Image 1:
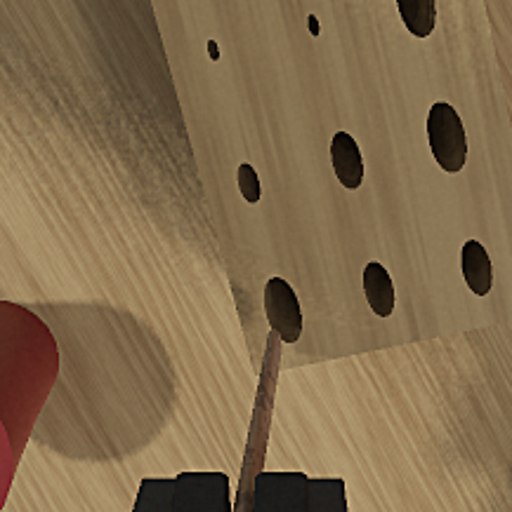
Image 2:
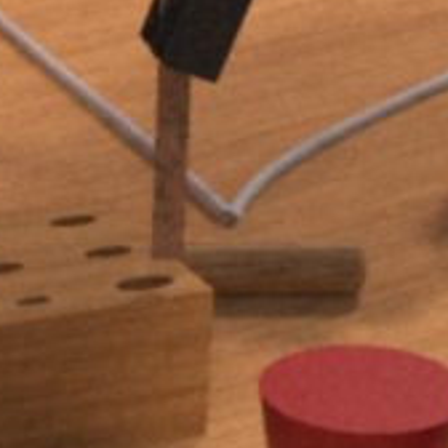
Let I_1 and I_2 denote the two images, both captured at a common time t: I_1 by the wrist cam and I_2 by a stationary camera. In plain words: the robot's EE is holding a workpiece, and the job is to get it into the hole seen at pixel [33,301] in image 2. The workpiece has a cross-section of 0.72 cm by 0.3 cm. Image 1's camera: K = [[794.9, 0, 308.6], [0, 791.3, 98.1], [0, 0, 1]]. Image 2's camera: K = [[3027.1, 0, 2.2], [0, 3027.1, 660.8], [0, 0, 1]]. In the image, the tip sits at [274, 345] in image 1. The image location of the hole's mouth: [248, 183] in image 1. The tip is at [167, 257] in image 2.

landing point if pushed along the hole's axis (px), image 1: [276, 331]
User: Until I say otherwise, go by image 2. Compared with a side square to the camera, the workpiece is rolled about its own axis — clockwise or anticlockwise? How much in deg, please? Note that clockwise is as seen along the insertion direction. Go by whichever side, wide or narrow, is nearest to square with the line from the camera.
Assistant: Can't tell exactly from this view: probably between 12° clockwise and 25° anticlockwise. I'd look again from closer, or from another side.
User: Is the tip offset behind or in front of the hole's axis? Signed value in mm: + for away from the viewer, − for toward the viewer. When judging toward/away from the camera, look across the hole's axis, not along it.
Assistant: 10.7
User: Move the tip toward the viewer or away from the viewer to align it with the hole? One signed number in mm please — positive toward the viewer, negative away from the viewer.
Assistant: 10.7
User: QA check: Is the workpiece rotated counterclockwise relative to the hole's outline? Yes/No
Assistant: No
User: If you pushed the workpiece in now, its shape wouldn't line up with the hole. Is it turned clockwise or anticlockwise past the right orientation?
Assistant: It's turned clockwise past it.
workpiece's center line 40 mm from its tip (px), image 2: [174, 78]
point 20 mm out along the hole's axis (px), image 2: [34, 212]
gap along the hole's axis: 6.1 mm
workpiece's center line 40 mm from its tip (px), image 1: [250, 480]
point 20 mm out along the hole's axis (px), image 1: [235, 215]
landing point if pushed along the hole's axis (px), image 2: [166, 284]
